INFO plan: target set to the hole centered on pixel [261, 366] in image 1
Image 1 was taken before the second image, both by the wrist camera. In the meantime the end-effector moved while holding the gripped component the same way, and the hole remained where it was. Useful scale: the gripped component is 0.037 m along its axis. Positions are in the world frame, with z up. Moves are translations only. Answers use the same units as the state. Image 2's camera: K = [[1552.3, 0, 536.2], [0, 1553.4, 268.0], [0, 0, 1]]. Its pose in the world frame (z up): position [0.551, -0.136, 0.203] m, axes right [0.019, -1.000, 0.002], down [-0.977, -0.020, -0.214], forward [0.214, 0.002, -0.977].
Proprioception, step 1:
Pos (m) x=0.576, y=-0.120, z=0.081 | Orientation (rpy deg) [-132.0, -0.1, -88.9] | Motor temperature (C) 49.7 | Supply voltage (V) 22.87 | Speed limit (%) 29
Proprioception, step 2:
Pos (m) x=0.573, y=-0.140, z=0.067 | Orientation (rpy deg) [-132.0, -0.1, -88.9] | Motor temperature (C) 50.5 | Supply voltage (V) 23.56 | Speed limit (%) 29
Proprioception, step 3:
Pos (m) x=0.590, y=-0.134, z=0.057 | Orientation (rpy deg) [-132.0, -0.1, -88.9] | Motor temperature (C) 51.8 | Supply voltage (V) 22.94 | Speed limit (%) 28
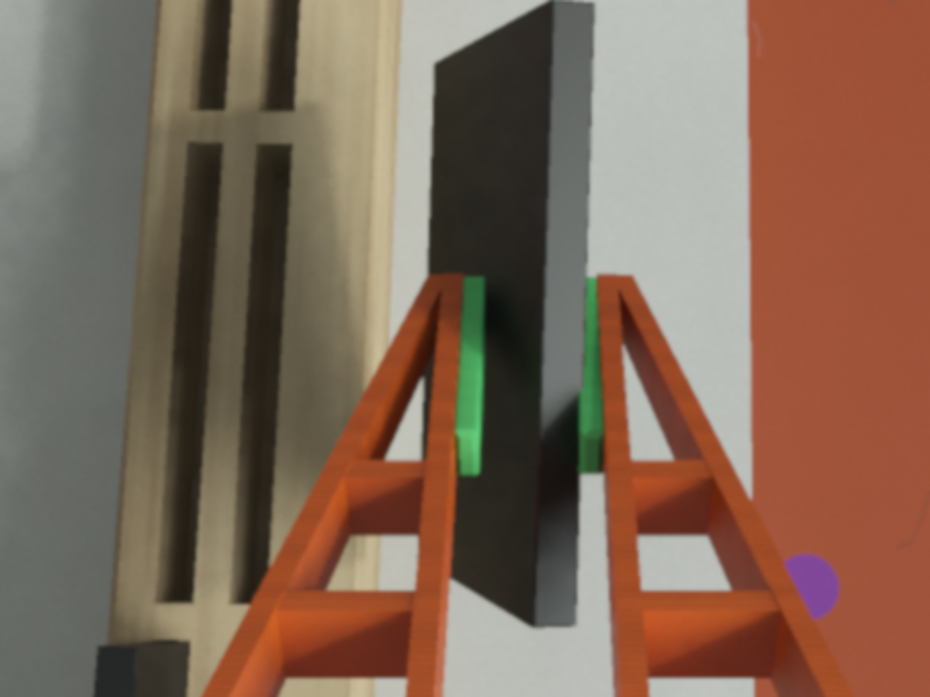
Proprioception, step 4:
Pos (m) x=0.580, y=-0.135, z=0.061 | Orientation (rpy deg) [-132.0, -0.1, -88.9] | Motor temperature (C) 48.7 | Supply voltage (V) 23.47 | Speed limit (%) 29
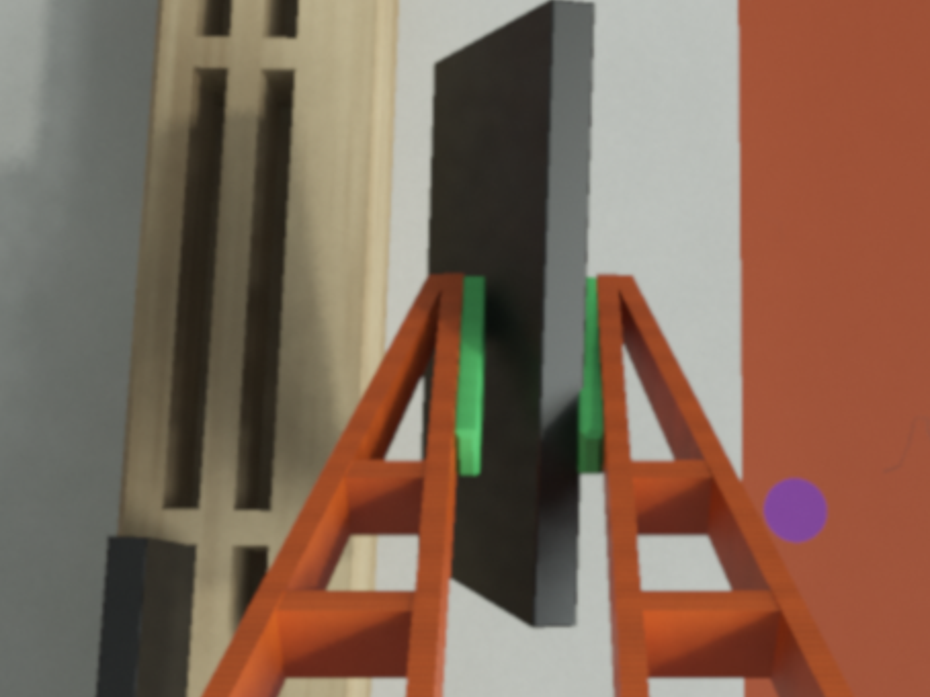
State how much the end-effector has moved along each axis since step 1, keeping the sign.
x=0.004, y=-0.015, z=-0.020
